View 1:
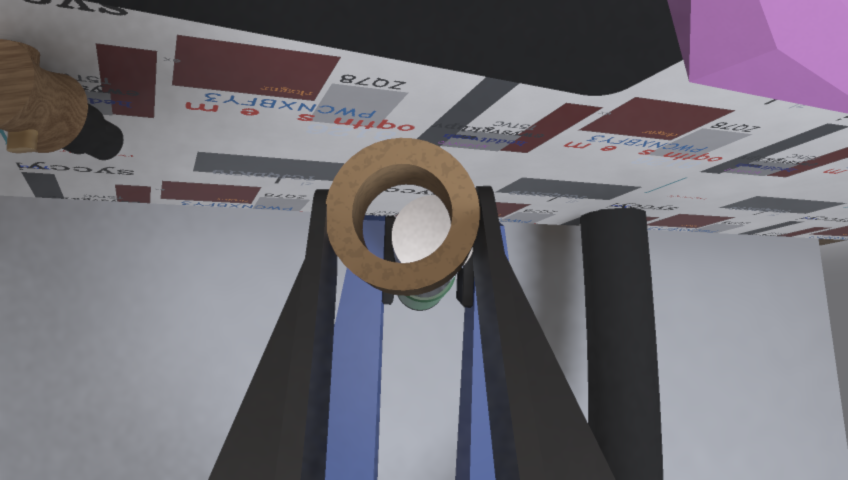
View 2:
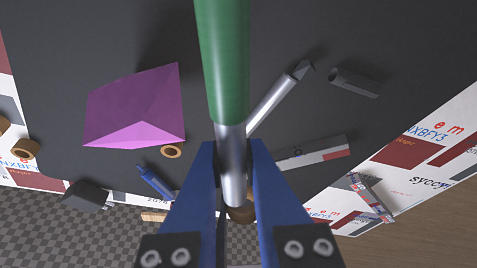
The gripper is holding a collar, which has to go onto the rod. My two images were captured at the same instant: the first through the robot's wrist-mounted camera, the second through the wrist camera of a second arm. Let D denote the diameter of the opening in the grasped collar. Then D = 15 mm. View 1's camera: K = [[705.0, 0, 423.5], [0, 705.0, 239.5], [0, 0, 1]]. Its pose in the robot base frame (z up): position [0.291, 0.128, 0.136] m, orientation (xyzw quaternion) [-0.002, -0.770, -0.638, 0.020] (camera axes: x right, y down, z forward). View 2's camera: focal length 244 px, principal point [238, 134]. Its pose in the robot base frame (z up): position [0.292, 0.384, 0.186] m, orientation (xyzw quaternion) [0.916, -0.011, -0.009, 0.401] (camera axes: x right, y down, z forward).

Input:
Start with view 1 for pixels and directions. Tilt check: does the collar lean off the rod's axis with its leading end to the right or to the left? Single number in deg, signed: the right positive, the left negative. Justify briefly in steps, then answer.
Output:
Leading end at [406, 228]
10 mm back along its center line: [403, 218]
If it were straight, that would be at [406, 218]
The difference has a component of 3.0 px to the left
At about 6.44 px/mm, that's 3.0 / 6.44 = 0.5 mm
Its back end leans asin(0.5 / 10) = 3° that way, so its leading end points to the right
Answer: +3
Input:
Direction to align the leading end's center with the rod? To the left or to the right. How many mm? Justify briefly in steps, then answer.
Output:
Leading end at [406, 228], rod at [433, 236]
Gap along the axis ≈ 2.1 mm
Pushed straight on, it lands at [406, 229]
Its miss has a component of 26.9 px to the left
Scale that way ≈ 5.8 px/mm
Offset = 26.9 / 5.8 = 4.6 mm
Answer: 4.6 mm right
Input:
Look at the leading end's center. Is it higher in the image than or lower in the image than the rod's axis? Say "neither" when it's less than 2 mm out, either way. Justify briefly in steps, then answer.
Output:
Leading end at [406, 228], rod at [433, 236]
Gap along the axis ≈ 2.1 mm
Pushed straight on, it lands at [406, 229]
Its miss has a component of 6.2 px toward the top of the picture
Scale that way ≈ 5.74 px/mm
Offset = 6.2 / 5.74 = 1.1 mm
Answer: neither
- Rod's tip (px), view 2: [235, 196]
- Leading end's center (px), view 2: [242, 196]
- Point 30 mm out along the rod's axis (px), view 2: [236, 219]
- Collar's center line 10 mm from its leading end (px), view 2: [243, 204]
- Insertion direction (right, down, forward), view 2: [-0.03, -0.72, -0.70]
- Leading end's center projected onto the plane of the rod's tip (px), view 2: [242, 194]
